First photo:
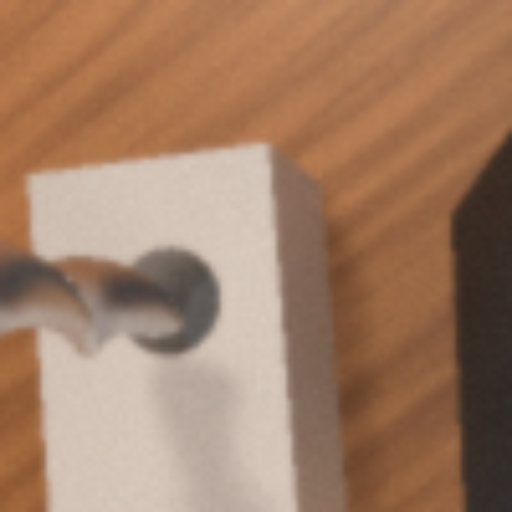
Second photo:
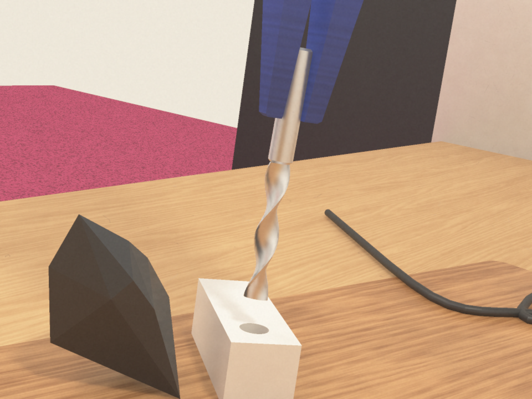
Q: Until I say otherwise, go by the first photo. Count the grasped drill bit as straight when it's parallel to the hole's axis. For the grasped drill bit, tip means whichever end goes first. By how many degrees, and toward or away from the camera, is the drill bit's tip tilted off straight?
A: 1.6 degrees, toward the camera.

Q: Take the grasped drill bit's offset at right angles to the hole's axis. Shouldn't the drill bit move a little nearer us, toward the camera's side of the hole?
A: No

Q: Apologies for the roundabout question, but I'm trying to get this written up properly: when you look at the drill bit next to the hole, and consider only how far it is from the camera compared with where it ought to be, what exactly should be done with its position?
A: Move it farther from the camera

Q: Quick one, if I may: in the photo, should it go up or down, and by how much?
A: Up, 2 mm

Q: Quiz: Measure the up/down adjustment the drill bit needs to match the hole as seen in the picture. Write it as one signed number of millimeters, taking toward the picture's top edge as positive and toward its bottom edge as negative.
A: +2 mm

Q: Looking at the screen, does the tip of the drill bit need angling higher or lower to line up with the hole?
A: Lower

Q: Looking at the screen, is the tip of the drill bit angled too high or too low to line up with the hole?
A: Too high
